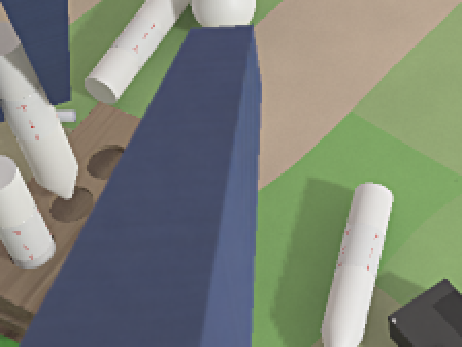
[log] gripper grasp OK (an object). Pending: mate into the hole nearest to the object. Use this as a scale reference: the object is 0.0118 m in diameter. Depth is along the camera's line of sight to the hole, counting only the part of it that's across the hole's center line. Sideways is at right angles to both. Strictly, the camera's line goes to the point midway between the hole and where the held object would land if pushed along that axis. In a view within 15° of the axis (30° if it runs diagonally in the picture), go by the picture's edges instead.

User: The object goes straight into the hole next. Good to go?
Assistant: Yes. It's lined up and straight, so slide it straight in.
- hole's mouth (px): (71, 204)
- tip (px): (67, 195)
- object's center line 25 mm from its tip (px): (40, 136)
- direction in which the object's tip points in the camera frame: [0.04, 0.57, 0.82]

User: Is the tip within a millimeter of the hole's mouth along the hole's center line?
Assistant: no
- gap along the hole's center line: 4 mm
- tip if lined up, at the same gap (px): (67, 196)
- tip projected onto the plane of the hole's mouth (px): (70, 203)
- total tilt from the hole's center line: 0.4°
